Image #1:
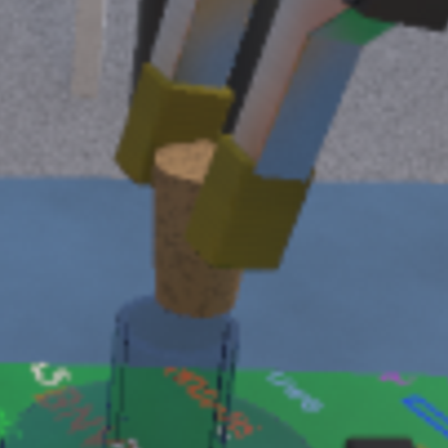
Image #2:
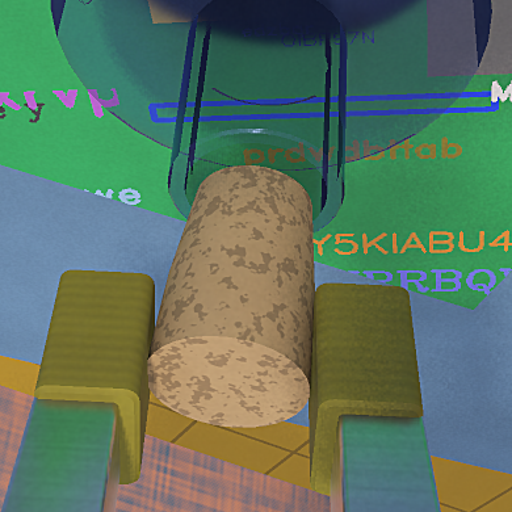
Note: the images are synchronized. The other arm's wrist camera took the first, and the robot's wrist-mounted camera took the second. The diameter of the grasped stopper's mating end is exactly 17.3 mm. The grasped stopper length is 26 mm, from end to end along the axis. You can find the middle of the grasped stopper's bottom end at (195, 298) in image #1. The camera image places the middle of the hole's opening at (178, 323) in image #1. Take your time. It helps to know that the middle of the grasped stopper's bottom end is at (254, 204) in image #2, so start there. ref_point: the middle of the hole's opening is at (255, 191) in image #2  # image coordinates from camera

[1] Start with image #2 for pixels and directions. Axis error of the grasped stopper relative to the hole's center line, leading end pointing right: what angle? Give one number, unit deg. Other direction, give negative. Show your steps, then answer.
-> Leading end at (254, 204)
20 mm back along its center line: (233, 339)
If it were straight, that would be at (243, 340)
The difference has a component of 9.6 px left
At about 8.88 px/mm, that's 9.6 / 8.88 = 1.1 mm
Its back end leans asin(1.1 / 20) = 3° that way, so its leading end points right
=> +3
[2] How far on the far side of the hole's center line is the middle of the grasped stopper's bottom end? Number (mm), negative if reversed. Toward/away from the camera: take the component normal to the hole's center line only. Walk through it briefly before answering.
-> Image #2: leading end at (254, 204), hole at (255, 191)
Image #1: leading end at (195, 298), hole at (178, 323)
Let g be the gap along the axis, d the offset away from image #2's camera, and s the offset to the right in image #2
s ≈ -0.1 mm
In image #2 it looks 1.6 mm out along the axis: 0.76 g + 0.65 d = 1.6
In image #1 it looks 4.8 mm out along the axis: 0.86 g - 0.24 d - 0.44 s = 4.8
Solving: g = 4.7 mm, d = -3.0 mm
=> -3.0
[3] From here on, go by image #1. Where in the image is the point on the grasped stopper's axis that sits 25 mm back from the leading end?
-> (207, 166)
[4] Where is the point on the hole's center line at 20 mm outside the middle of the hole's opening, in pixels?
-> (189, 223)
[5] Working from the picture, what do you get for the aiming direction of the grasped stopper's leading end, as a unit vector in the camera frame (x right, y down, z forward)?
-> [-0.05, 0.87, 0.50]
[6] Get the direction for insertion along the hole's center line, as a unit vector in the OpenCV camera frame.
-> [-0.08, 0.84, 0.54]
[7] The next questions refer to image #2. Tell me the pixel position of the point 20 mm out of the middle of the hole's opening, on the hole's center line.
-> (245, 321)
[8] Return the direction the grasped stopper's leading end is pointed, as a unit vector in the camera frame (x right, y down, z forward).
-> [0.12, -0.75, 0.65]
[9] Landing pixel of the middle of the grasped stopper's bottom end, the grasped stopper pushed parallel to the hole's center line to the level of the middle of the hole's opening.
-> (256, 176)
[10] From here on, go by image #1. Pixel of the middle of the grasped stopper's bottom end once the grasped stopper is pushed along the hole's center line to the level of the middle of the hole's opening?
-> (192, 321)
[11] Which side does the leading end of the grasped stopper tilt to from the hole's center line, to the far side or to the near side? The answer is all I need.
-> near side
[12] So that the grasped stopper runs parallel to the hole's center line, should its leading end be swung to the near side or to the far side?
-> far side
